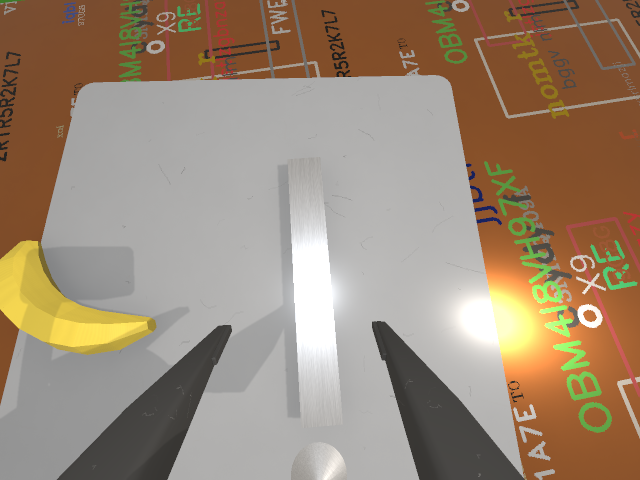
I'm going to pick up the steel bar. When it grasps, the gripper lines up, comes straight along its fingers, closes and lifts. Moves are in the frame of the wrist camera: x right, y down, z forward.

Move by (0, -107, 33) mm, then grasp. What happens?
The fingers miss it, and close on air.
